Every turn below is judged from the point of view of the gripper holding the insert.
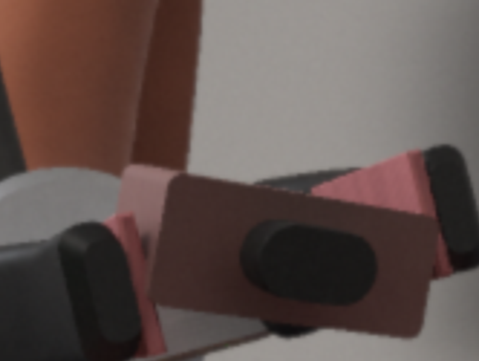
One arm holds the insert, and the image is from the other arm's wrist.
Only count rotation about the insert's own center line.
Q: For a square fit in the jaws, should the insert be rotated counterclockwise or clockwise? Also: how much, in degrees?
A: 21 degrees clockwise
